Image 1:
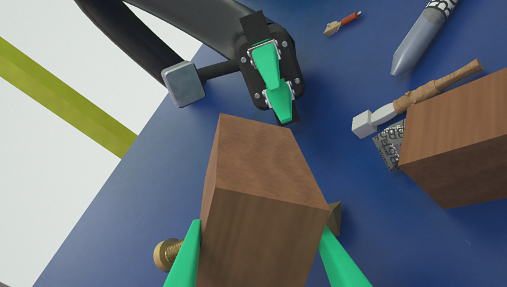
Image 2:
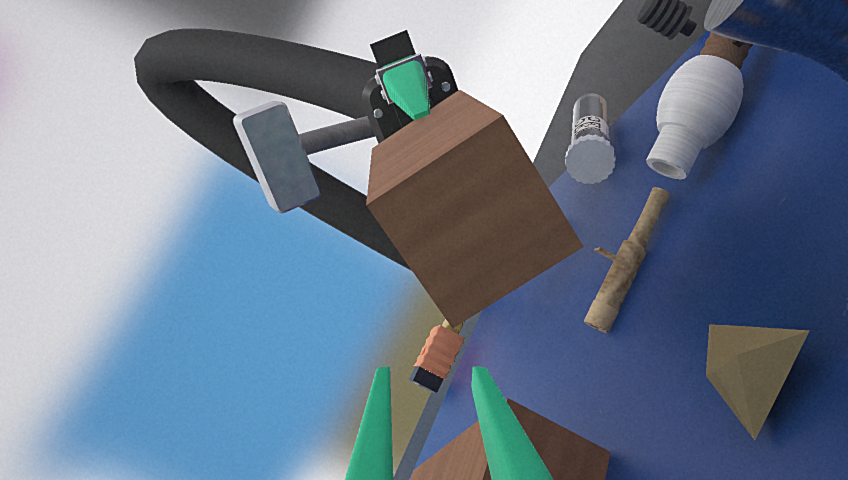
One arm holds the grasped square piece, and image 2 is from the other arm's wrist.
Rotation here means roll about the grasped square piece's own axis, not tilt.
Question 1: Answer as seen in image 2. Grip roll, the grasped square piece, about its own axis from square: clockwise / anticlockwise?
Anticlockwise
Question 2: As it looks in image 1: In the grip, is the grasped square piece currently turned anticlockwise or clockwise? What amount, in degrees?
12° clockwise
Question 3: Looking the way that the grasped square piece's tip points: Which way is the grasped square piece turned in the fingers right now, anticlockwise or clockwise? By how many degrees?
12° clockwise
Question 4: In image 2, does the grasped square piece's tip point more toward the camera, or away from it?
Toward
